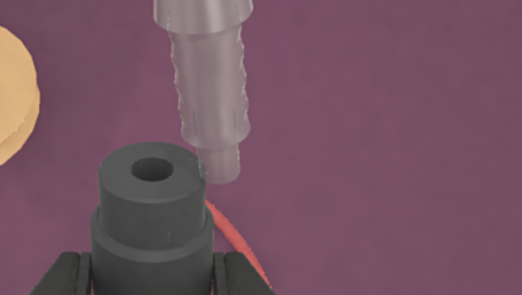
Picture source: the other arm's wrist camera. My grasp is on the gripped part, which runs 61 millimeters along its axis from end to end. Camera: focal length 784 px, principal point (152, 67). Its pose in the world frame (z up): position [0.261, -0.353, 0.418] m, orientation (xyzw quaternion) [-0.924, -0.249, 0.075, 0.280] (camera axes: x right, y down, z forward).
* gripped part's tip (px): (220, 172)
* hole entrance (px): (152, 168)
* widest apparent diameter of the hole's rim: 43 px
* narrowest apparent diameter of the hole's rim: 24 px
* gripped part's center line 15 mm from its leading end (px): (210, 81)
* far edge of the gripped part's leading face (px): (219, 160)
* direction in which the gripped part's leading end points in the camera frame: [0.13, 0.86, 0.50]
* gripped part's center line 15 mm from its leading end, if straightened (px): (224, 76)
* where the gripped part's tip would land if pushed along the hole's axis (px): (219, 188)
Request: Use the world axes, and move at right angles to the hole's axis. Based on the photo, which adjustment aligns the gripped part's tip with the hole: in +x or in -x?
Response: -x
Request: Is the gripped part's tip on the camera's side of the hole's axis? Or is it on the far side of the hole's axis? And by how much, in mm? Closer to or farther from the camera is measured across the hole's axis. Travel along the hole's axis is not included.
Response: 4.4 mm to the camera's side
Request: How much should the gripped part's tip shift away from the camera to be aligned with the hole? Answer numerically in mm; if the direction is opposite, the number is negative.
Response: +4.4
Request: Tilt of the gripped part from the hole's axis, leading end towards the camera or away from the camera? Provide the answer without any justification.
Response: away
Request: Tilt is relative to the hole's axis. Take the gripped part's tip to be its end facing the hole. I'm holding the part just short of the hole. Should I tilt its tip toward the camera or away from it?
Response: Toward the camera.
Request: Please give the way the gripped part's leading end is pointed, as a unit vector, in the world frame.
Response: [0.33, -0.31, -0.89]
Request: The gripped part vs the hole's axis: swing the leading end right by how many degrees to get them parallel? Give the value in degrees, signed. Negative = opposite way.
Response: -7
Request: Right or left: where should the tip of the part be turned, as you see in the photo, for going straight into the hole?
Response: left
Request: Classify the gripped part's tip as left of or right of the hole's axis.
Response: right
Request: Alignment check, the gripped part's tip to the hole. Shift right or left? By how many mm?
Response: 9.7 mm left
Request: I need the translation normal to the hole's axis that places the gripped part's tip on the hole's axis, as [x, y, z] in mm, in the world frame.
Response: [-10.3, -1.1, -2.4]
